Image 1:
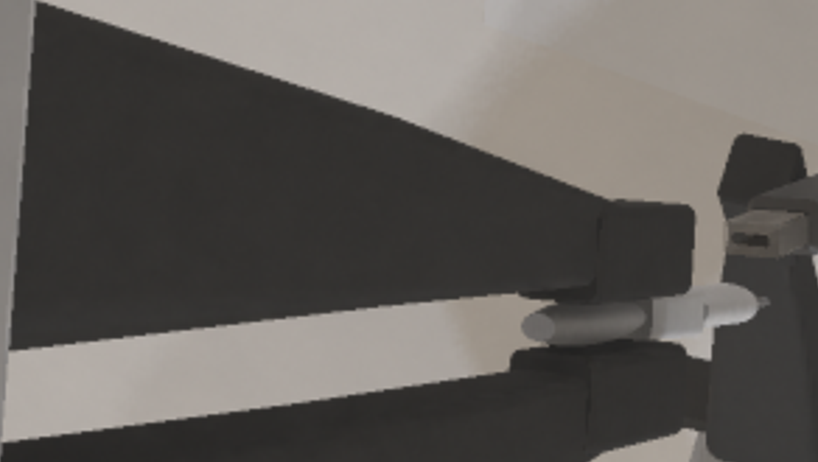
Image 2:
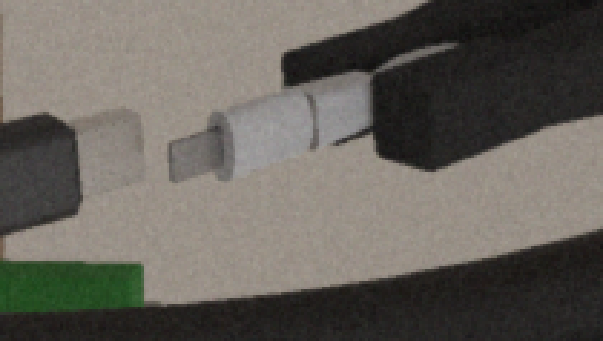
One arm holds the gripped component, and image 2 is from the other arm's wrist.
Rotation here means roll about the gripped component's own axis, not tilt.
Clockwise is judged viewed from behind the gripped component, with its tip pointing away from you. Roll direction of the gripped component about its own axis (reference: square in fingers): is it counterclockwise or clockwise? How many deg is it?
0.0 degrees
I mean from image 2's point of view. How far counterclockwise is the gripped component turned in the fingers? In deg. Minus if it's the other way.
0.0
